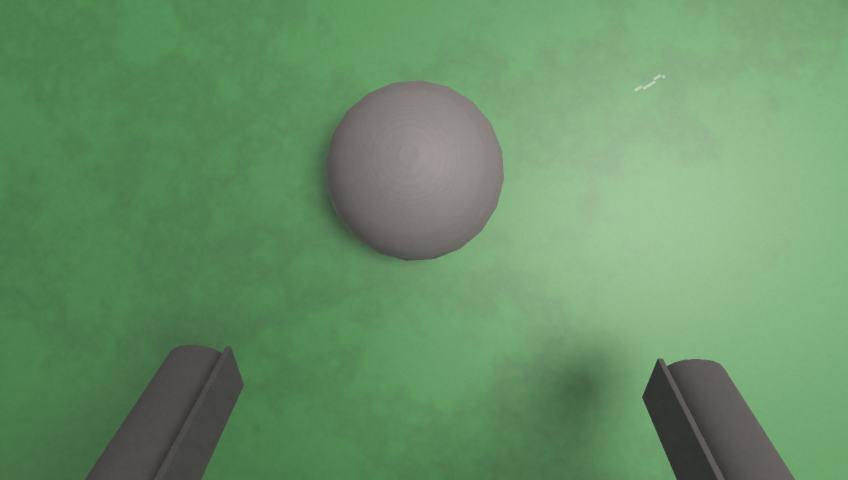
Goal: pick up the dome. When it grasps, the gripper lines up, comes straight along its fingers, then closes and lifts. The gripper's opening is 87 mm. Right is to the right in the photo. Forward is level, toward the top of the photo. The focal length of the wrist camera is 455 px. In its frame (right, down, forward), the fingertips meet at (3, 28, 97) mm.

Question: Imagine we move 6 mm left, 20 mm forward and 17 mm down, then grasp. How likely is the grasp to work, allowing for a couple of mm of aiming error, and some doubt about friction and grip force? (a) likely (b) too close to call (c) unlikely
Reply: c

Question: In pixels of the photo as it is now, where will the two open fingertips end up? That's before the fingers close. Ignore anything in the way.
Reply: (245, 271) and (593, 278)

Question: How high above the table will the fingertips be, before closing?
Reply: 9 mm
